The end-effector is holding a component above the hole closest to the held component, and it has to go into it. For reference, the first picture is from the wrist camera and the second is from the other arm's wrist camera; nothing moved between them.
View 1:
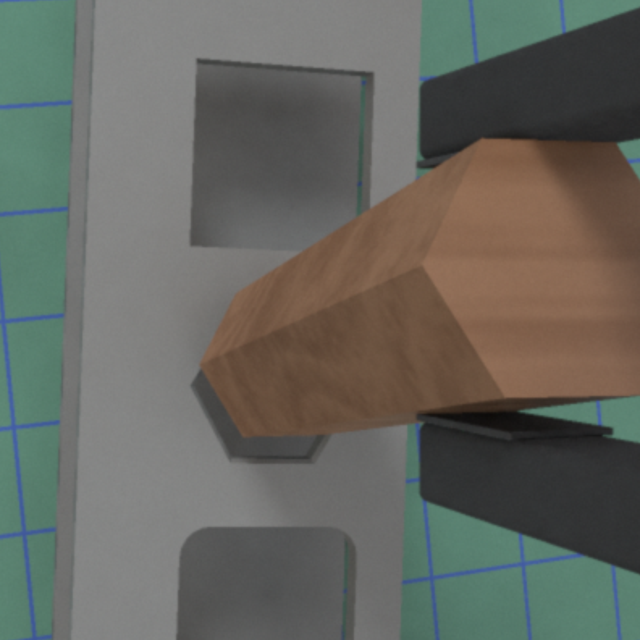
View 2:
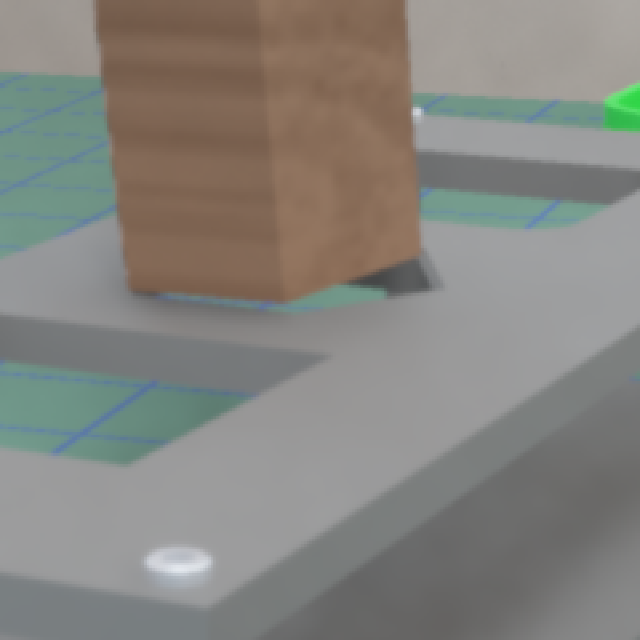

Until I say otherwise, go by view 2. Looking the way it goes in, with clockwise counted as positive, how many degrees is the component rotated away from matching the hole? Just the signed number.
-2.2
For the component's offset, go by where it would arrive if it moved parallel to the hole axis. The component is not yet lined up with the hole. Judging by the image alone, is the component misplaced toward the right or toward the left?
Toward the left
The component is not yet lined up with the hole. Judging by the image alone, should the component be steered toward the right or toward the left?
Toward the right
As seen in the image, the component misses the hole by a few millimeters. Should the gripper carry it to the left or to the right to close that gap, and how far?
To the right, 2.0 mm
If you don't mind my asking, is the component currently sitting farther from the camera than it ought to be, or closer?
closer
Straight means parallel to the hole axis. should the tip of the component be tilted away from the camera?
no
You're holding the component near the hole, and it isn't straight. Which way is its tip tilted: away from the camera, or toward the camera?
away
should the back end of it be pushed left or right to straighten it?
right
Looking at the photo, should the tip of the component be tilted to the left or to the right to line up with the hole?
To the left.
